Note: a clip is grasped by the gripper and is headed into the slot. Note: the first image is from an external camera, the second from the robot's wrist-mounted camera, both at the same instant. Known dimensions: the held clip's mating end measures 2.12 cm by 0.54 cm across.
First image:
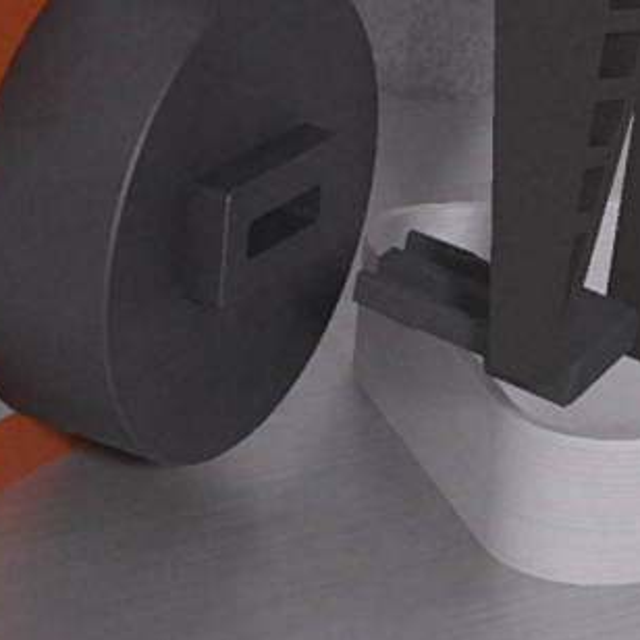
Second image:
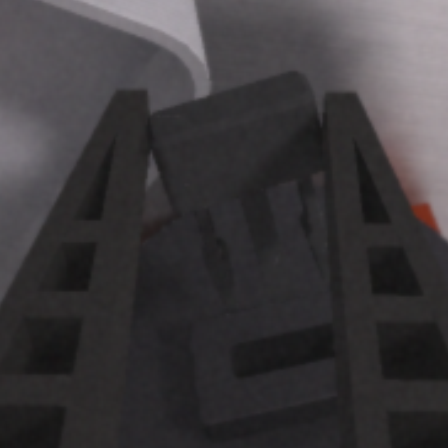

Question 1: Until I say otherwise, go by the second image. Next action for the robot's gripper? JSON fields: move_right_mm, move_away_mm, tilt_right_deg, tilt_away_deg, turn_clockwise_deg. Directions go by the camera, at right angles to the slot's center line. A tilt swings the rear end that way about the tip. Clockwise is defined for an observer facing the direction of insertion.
{"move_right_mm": 0.2, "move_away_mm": -2.2, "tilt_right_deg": 3, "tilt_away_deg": -7, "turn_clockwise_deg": 4}
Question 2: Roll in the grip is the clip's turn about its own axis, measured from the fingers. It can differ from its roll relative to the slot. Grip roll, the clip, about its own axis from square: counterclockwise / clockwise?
Counterclockwise
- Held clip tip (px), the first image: [382, 264]
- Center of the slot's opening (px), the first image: [284, 221]
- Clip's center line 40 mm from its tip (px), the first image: [603, 358]
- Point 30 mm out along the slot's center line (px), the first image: [445, 271]
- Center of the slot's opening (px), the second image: [291, 349]
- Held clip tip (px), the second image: [277, 282]
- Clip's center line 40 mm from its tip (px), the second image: [227, 105]
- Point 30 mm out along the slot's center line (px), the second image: [272, 254]
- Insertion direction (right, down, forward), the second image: [0.14, 0.75, 0.65]
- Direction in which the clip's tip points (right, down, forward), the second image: [0.20, 0.81, 0.54]
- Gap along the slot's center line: 18.5 mm
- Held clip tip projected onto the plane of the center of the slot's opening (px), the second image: [288, 338]
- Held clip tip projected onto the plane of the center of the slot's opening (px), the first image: [283, 233]
